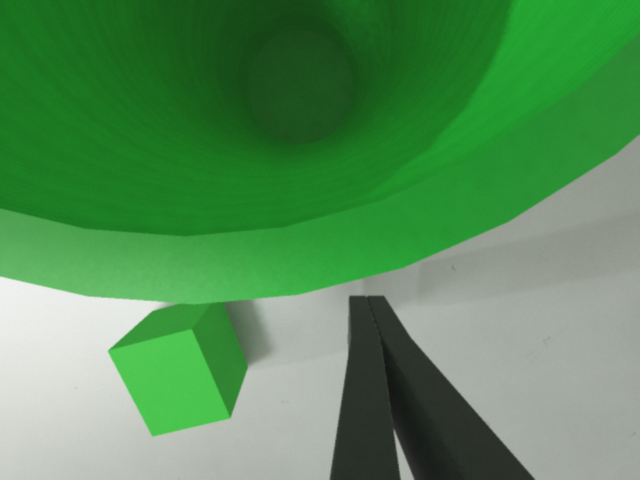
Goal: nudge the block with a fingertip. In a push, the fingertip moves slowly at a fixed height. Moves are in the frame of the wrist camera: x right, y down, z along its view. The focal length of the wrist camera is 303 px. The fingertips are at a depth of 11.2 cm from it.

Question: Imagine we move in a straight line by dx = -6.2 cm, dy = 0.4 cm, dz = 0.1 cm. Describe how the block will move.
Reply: It slides, and turns counterclockwise by about 20° (seen from above).
